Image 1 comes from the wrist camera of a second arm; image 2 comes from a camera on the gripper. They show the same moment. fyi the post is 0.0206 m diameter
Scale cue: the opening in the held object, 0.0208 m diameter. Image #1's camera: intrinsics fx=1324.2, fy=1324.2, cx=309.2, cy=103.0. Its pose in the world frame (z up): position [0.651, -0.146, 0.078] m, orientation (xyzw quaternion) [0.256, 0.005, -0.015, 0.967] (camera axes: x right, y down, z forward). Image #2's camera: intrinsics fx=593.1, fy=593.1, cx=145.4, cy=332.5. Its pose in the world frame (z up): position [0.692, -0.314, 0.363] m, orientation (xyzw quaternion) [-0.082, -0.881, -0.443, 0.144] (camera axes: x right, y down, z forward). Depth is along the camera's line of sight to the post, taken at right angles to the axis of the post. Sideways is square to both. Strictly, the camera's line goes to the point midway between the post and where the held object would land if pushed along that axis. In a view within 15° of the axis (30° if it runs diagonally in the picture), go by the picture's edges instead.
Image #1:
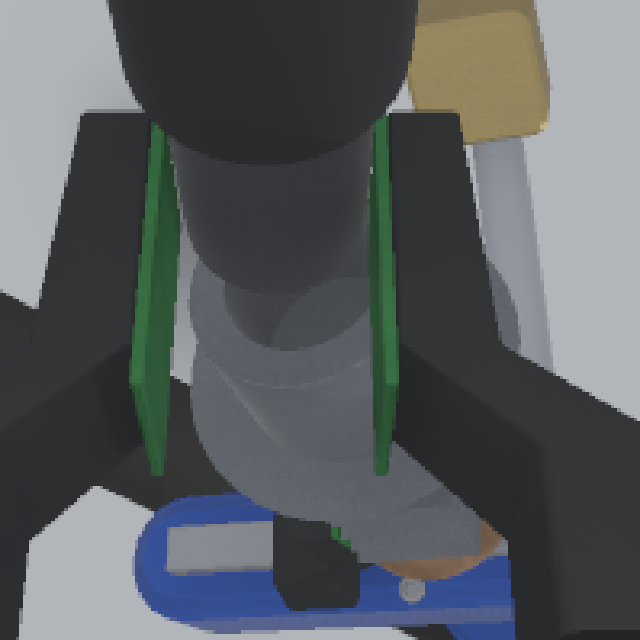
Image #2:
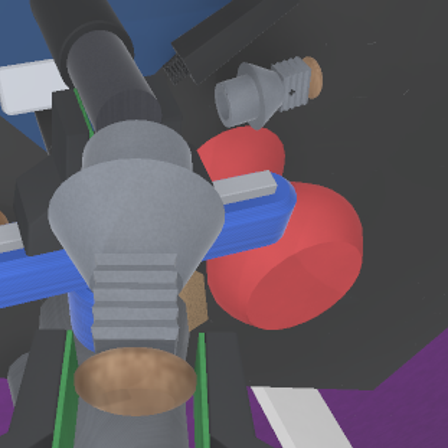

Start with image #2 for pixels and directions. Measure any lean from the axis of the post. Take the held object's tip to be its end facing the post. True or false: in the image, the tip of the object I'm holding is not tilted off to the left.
True
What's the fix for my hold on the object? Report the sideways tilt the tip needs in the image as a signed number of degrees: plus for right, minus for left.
-20°
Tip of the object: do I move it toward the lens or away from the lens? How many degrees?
Away from the lens, 3°
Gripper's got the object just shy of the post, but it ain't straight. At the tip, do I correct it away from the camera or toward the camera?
Away
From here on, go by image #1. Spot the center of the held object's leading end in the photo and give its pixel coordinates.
[302, 274]
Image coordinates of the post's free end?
[275, 208]
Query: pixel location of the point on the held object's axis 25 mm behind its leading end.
[358, 369]
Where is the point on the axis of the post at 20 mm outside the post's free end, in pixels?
[279, 276]
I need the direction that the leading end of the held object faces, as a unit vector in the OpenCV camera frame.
[-0.30, -0.61, -0.73]
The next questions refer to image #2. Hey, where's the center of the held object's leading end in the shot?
[137, 161]
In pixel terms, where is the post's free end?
[129, 121]
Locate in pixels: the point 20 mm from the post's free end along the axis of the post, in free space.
[150, 162]
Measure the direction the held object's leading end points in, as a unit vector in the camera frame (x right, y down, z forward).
[0.00, -0.89, 0.45]
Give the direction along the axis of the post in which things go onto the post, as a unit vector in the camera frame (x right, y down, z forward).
[-0.31, -0.76, 0.57]
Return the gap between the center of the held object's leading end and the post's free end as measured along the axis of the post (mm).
17
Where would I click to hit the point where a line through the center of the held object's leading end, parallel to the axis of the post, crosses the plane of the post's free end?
[119, 126]
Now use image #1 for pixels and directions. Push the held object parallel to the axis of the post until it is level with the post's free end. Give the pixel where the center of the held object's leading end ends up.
[302, 215]
